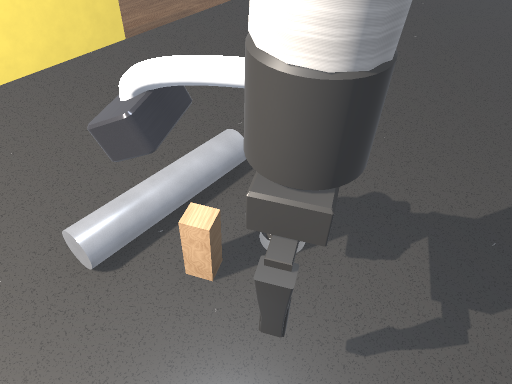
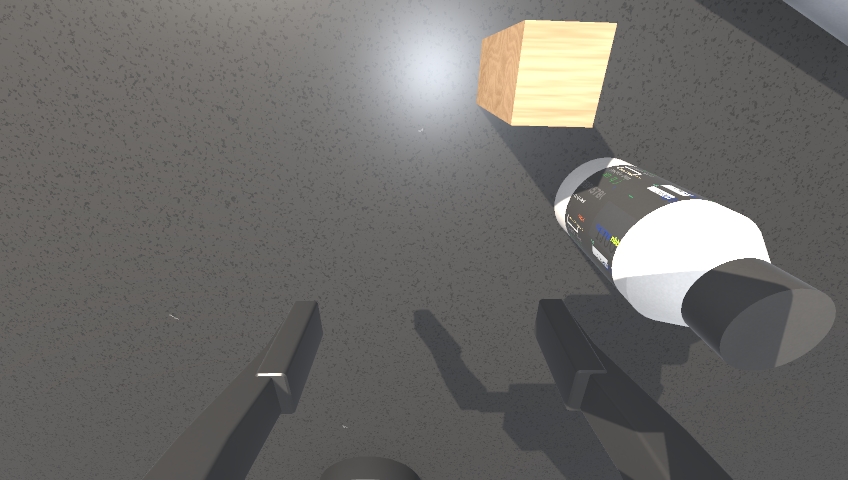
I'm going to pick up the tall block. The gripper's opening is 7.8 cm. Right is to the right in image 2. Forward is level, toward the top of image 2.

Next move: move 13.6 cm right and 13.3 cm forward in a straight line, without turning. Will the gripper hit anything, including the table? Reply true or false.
true
